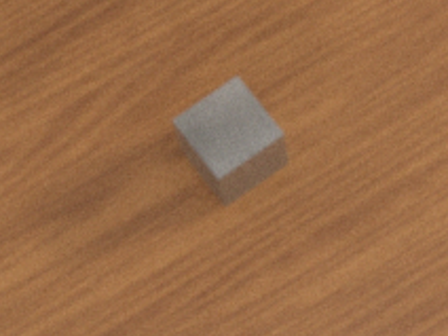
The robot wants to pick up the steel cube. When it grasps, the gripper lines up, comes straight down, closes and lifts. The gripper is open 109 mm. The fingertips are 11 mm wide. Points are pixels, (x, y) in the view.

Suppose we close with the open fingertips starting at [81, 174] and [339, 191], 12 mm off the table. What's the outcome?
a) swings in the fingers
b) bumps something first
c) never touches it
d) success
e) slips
e
